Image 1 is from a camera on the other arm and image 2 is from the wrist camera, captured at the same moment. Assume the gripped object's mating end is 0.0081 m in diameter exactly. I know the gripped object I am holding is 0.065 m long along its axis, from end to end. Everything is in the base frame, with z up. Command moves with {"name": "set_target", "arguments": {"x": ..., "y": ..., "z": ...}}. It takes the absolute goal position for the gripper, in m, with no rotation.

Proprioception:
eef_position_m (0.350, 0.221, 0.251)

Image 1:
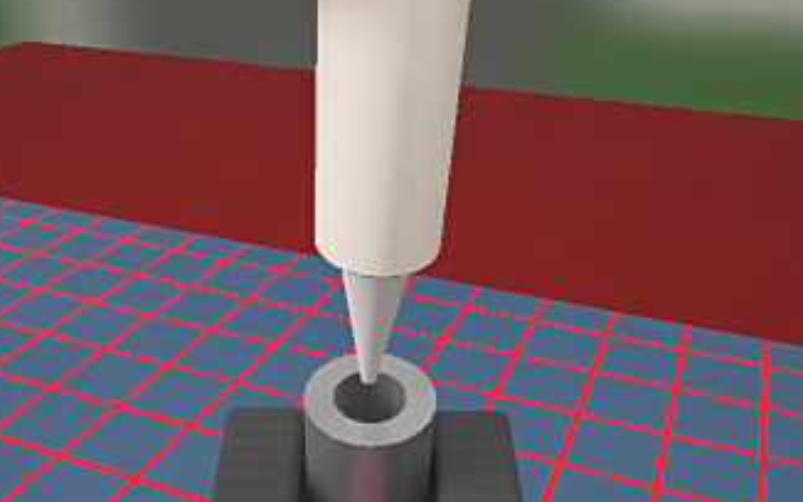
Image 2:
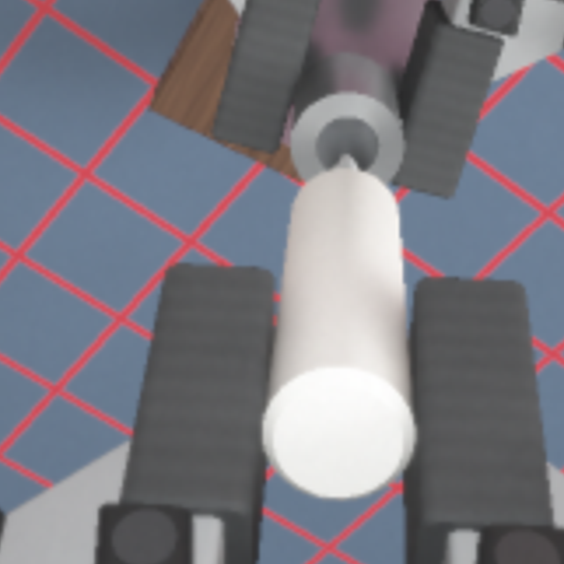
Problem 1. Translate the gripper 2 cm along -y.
{"name": "set_target", "arguments": {"x": 0.350, "y": 0.201, "z": 0.251}}
